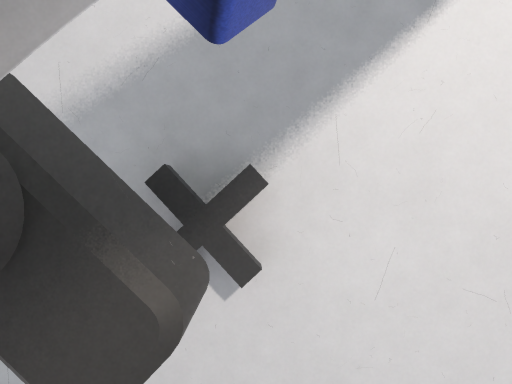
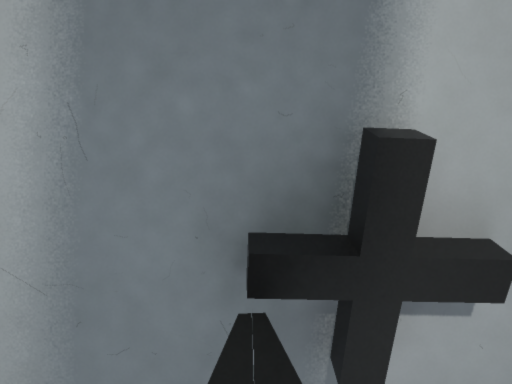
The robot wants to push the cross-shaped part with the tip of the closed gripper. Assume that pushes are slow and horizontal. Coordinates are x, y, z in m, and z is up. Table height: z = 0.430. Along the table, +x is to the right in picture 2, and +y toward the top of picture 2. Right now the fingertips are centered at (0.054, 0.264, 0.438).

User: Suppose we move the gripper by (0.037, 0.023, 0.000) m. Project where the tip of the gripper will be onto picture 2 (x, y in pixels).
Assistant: (362, 261)

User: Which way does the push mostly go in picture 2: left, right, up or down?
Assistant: right

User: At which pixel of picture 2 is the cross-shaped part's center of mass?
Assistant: (374, 267)

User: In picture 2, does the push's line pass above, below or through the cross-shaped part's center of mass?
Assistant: Above it

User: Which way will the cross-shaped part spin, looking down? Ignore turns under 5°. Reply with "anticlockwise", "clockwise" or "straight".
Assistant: clockwise
